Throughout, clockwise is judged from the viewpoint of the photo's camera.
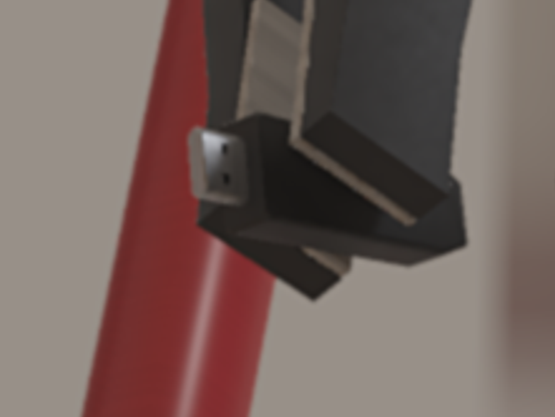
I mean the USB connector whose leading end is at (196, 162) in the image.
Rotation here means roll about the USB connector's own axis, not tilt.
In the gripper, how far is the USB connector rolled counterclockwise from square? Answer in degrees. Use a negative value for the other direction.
-17

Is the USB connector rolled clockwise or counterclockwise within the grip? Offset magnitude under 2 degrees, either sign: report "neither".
Clockwise
